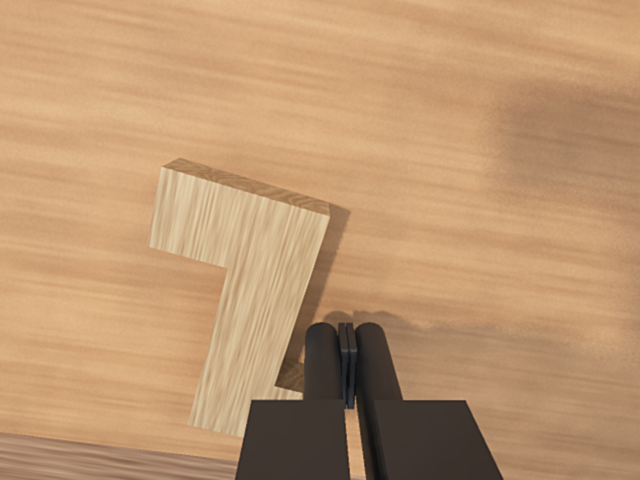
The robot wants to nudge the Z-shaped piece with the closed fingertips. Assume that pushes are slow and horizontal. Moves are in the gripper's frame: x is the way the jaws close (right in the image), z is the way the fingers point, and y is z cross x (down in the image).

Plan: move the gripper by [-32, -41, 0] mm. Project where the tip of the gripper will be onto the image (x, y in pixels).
[241, 231]

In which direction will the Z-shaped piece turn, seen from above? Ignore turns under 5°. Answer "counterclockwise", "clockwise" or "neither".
counterclockwise
